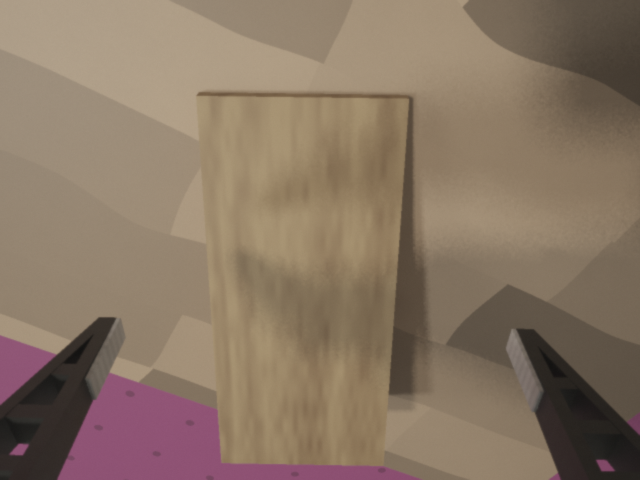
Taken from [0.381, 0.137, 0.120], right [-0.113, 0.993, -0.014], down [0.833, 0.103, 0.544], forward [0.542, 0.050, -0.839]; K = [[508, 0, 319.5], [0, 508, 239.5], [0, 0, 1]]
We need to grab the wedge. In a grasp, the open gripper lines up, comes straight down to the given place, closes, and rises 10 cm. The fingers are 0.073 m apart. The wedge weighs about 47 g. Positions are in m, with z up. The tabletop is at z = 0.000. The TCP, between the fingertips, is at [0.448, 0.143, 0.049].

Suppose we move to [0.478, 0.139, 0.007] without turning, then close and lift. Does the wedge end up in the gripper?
Yes

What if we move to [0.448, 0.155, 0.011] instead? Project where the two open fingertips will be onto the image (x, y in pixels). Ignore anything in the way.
[221, 229] and [509, 237]
